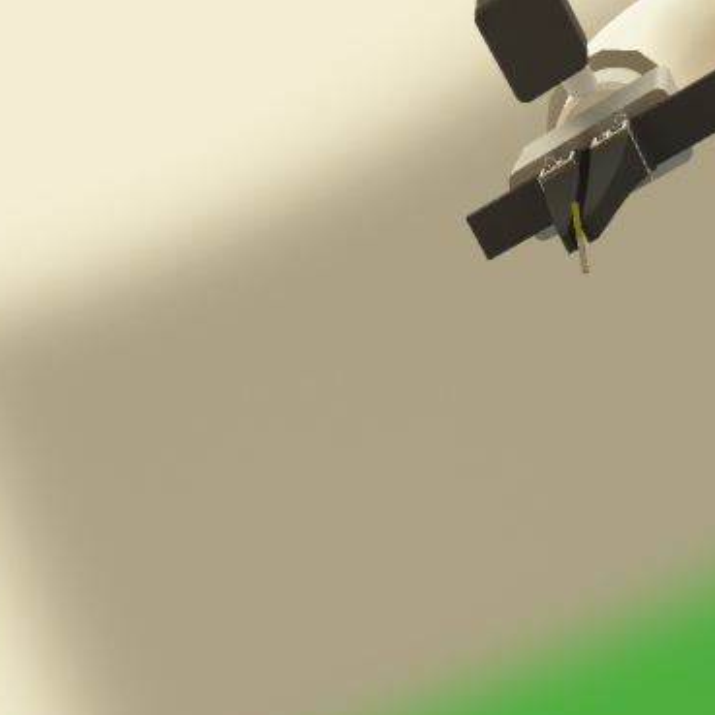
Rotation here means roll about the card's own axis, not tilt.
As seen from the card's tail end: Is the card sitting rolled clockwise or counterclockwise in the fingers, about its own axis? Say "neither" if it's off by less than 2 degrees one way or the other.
counterclockwise
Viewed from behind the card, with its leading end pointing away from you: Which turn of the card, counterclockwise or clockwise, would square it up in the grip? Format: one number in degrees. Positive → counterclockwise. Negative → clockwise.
-15
